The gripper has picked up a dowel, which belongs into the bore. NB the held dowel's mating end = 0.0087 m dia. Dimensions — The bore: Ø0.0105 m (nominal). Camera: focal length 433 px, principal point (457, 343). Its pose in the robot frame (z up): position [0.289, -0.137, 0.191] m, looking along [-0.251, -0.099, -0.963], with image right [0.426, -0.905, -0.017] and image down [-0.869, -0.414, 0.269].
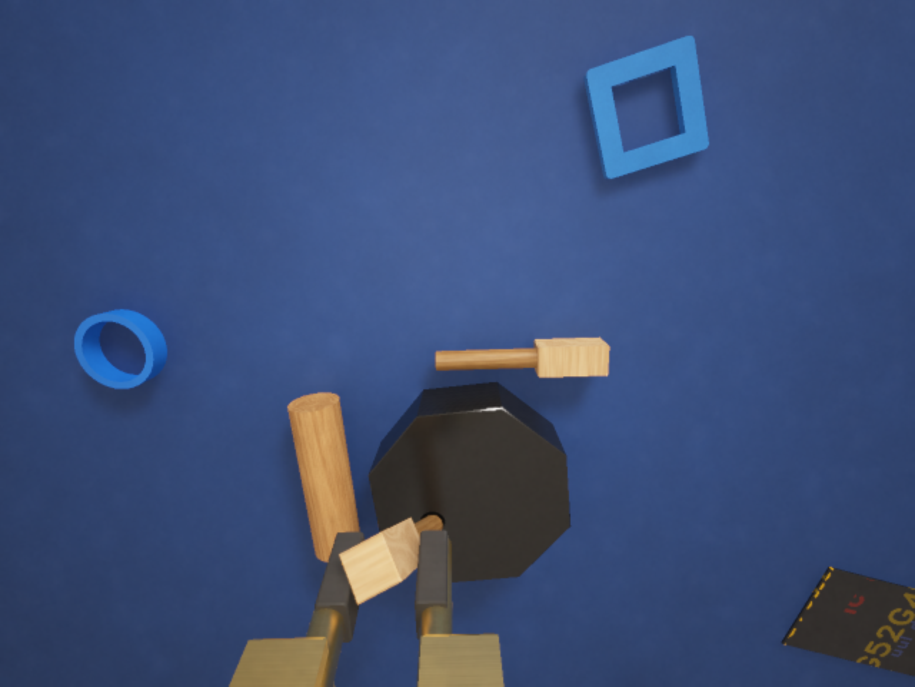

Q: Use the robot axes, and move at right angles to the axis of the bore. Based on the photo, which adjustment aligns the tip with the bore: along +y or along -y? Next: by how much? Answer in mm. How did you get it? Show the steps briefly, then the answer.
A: Move right ≈ -0.2 mm, along [0.33, -0.95, 0.00]
Move farther from the camera ≈ 0.4 mm, along [-0.95, -0.33, 0.00]
y: -0.2 × -0.95 + 0.4 × -0.33 = 0.1 mm
Final answer: 0.1 mm +y
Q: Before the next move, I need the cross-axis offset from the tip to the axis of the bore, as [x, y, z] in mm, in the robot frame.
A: [-0.5, 0.1, 0.0]
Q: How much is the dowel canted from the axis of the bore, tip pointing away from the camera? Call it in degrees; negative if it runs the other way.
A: 29
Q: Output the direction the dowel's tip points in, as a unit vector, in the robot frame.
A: [-0.38, -0.35, -0.85]
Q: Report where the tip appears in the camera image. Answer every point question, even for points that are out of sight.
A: (432, 525)
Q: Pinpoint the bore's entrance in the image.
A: (432, 522)
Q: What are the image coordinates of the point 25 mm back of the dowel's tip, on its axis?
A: (417, 535)
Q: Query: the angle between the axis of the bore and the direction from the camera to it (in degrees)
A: 38
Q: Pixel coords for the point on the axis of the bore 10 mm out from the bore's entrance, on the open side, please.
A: (430, 539)
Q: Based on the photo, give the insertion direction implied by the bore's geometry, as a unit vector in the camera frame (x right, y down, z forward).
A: [0.02, -0.27, 0.96]
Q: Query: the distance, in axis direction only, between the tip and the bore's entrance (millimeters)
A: 2.2
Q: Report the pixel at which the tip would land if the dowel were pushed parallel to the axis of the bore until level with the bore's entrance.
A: (433, 522)
